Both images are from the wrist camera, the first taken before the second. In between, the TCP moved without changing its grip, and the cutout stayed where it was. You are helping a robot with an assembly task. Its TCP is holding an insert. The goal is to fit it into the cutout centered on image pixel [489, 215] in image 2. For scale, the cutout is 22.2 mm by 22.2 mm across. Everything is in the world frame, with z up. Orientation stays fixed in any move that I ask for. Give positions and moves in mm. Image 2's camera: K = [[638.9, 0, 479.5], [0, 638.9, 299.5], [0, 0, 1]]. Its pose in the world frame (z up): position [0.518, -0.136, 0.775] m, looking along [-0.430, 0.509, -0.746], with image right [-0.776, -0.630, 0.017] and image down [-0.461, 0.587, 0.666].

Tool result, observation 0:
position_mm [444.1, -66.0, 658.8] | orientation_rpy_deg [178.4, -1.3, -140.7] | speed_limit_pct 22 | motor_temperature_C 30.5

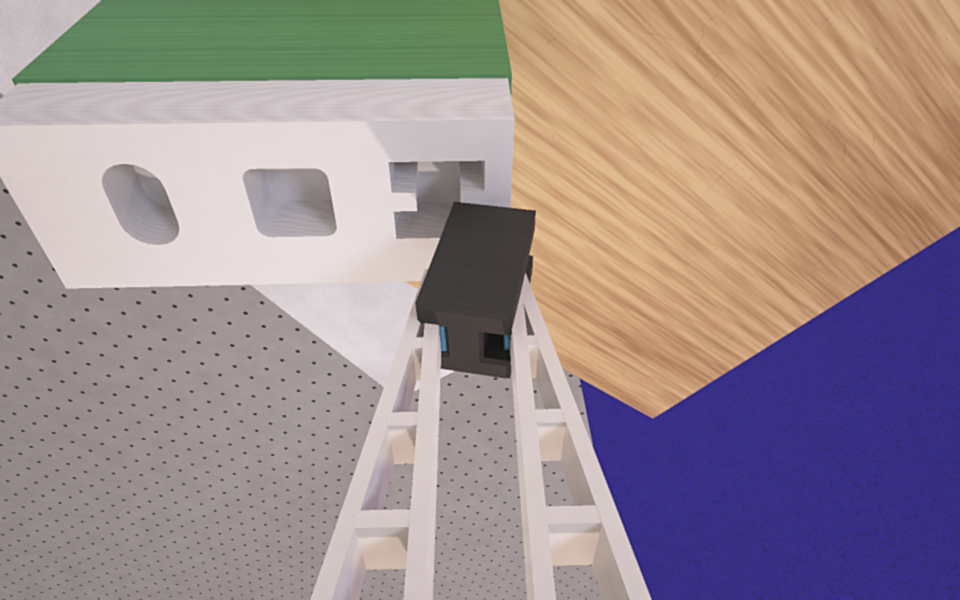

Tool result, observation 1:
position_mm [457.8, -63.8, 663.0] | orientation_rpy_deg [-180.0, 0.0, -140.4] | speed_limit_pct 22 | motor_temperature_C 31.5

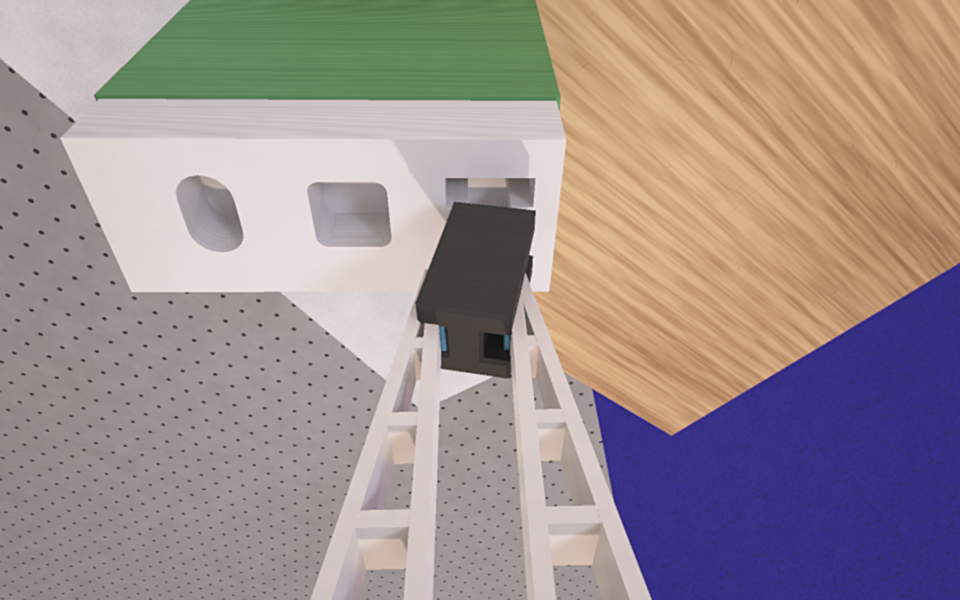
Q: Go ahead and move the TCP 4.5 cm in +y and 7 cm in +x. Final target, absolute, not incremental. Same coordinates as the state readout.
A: [527.8, -18.8, 663.0]
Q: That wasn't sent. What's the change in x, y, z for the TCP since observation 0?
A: [13.7, 2.2, 4.2]
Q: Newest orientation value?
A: [-180.0, 0.0, -140.4]
